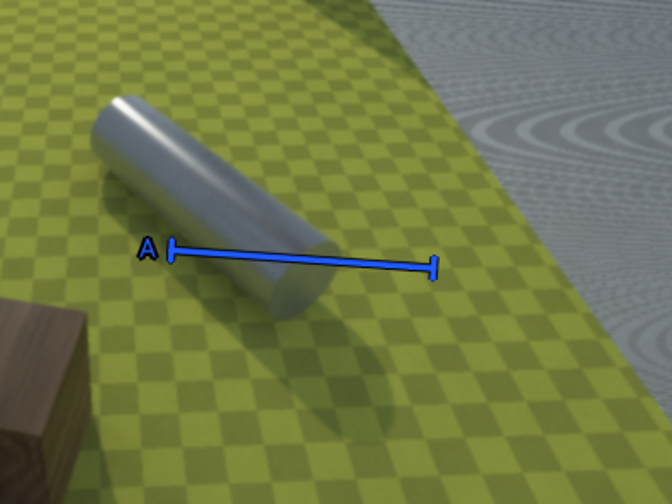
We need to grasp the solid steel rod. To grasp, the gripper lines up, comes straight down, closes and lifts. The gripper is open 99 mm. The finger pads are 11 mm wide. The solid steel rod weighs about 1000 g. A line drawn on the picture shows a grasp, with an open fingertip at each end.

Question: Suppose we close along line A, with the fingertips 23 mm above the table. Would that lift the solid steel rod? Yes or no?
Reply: No
